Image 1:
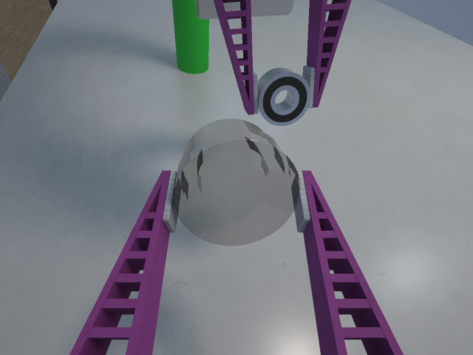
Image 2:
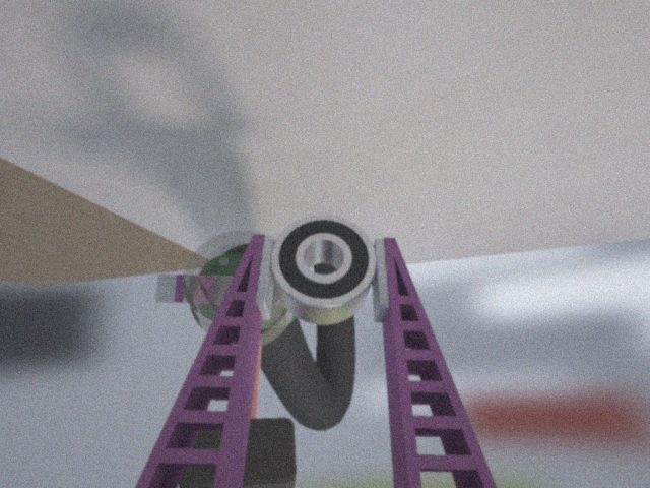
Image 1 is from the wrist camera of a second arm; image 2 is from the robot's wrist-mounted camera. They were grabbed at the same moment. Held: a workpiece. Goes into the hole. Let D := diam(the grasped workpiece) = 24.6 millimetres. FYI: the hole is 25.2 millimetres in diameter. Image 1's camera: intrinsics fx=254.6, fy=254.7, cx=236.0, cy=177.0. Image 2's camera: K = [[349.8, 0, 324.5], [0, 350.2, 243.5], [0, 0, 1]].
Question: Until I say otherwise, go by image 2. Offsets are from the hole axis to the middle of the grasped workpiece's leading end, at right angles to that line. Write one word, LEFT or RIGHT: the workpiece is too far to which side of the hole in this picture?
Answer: RIGHT
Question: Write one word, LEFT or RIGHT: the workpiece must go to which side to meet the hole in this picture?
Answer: LEFT
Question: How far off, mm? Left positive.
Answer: -24.5 mm
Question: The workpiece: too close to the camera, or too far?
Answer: Too close
